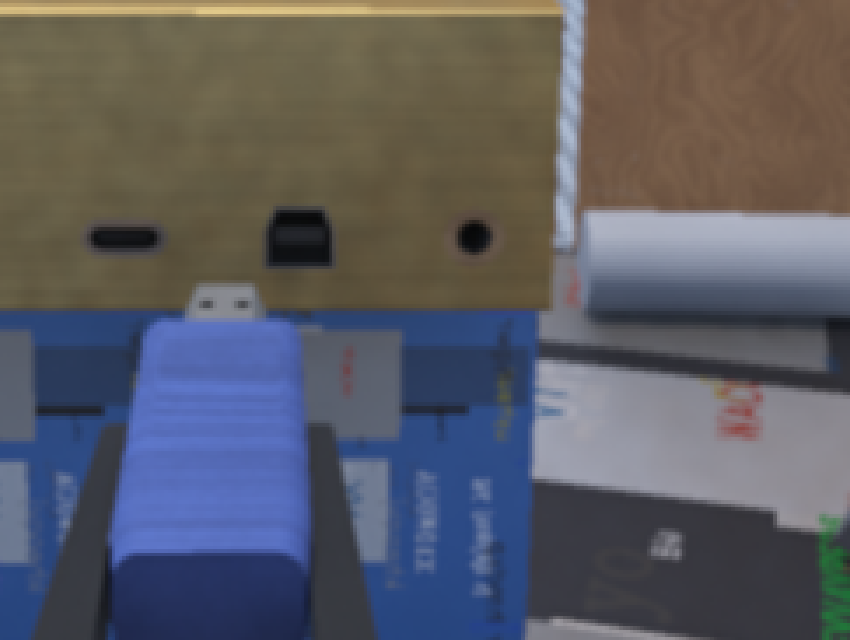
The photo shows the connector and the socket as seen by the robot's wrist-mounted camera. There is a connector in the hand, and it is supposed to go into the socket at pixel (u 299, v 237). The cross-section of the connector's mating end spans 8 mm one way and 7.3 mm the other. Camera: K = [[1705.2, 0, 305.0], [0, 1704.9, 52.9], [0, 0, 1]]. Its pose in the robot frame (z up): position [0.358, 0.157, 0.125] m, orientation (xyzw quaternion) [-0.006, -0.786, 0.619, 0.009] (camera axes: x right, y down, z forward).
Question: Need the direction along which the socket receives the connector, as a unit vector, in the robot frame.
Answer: [0.00, -1.00, 0.00]
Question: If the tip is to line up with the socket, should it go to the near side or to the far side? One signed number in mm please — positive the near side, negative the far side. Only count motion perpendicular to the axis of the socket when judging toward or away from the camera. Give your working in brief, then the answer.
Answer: Tip at [226, 317], socket at [299, 237]
Gap along the axis ≈ 42.6 mm
Pushed straight in, it lands at [234, 187]
Its miss has a component of 50.6 px to the near side
Scale that way ≈ 7.5 px/mm
Offset = 50.6 / 7.5 = 6.7 mm
So: -6.7
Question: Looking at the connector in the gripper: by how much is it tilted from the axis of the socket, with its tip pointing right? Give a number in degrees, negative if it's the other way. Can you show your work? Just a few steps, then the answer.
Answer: Tip at [226, 317]
50 mm back along its center line: [210, 580]
If it were straight, that would be at [209, 579]
The difference has a component of 1.1 px right
At about 13.66 px/mm, that's 1.1 / 13.66 = 0.1 mm
Its rear end leans asin(0.1 / 50) = 0° that way
So: 0
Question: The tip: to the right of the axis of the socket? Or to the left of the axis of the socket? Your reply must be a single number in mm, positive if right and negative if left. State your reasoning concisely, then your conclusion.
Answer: Tip at [226, 317], socket at [299, 237]
Gap along the axis ≈ 42.6 mm
Pushed straight in, it lands at [234, 187]
Its miss has a component of 65.4 px left
Scale that way ≈ 7.9 px/mm
Offset = 65.4 / 7.9 = 8.3 mm
So: -8.3
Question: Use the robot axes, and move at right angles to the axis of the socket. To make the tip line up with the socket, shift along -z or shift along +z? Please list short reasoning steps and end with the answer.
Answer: Move right ≈ 8.3 mm, along [-1.00, 0.00, 0.00]
Move to the far side ≈ 6.7 mm, along [0.00, 0.00, -1.00]
z: 8.3 × 0.0 + 6.7 × -1.0 = -6.7 mm
So: -z
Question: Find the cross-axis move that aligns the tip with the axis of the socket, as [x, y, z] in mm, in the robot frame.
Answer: [-8.3, 0.0, -6.8]
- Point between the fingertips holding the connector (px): [218, 442]
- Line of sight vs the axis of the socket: 20°
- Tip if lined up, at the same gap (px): [307, 378]
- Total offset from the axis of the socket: 10.7 mm
